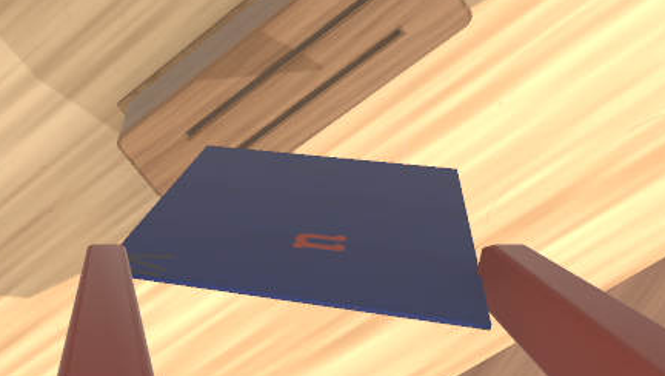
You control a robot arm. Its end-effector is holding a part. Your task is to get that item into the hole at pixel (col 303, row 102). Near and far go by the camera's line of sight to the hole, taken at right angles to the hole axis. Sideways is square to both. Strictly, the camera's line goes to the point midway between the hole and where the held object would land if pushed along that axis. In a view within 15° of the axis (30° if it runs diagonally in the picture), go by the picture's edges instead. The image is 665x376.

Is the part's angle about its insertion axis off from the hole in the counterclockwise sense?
No.
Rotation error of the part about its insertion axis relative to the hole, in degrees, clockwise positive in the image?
+41
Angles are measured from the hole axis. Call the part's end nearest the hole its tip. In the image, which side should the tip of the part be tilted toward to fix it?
Left
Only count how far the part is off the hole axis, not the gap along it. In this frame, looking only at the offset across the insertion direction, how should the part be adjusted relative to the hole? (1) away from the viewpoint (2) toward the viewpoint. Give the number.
2
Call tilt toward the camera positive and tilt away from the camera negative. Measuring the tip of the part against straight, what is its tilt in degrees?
-8°
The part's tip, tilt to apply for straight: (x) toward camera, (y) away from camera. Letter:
x
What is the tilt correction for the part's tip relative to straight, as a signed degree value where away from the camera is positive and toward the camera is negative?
-8°
